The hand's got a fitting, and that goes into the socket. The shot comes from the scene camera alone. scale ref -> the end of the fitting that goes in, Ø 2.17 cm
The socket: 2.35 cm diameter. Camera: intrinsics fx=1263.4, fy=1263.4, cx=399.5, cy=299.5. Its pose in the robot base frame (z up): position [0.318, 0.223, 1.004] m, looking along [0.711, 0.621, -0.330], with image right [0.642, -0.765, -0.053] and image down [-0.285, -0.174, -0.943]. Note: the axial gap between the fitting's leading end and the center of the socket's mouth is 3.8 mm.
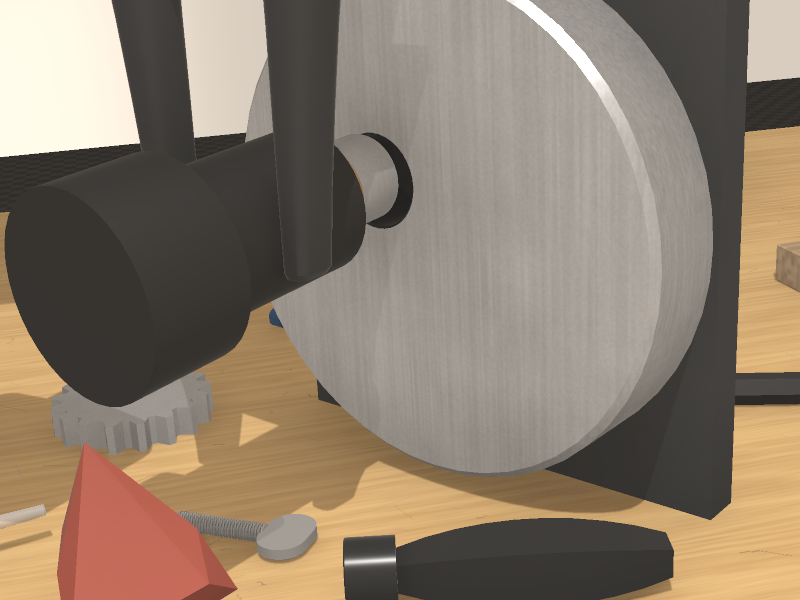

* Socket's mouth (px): (375, 181)
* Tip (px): (366, 175)
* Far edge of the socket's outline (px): (344, 191)
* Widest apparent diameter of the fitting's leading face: 83 px
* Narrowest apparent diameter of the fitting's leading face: 58 px
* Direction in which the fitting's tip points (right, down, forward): [0.64, -0.35, 0.69]
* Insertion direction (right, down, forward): [0.64, -0.29, 0.71]
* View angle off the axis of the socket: 44°
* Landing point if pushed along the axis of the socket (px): (376, 171)

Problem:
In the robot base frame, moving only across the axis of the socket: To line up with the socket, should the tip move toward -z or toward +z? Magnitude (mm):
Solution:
-z, 2.4 mm

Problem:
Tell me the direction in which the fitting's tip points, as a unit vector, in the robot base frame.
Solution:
[1.00, 0.00, 0.07]

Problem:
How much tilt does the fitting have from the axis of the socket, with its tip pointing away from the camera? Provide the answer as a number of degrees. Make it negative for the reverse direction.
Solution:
-1

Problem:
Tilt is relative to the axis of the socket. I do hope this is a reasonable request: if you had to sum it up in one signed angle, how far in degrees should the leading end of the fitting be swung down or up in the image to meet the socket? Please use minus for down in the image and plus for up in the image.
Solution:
-4°

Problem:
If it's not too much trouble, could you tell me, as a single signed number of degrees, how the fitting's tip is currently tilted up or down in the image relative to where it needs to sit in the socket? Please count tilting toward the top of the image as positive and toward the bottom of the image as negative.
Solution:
+4°

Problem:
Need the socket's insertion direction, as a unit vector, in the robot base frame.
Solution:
[1.00, 0.00, 0.00]

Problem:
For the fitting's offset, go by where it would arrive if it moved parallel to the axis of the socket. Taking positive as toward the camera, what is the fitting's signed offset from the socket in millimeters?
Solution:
+1.3 mm
